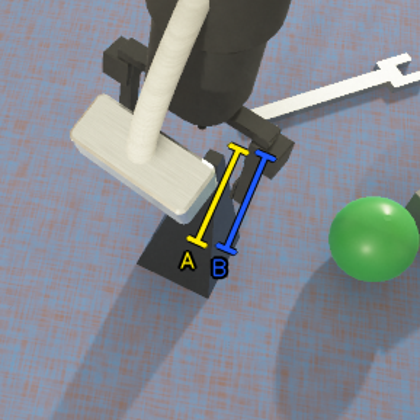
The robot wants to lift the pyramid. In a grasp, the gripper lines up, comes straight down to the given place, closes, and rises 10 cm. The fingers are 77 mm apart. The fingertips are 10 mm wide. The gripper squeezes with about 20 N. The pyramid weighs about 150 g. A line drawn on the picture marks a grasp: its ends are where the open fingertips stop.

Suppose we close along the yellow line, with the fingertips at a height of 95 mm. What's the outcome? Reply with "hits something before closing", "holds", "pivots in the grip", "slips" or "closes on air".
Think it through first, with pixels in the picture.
Open fingertips: (197, 241) and (238, 149)
Way in: clear.
The fingers overlap it by 25 mm from their tips.
Width at the pads: 20 mm
Once gripped, the pads press on it about 10° from head-on.
Weight: about 150 g
Center of mass: (195, 226), 7 mm horizontally from the middle of where it's gripped
The pads can hold that.
Answer: holds
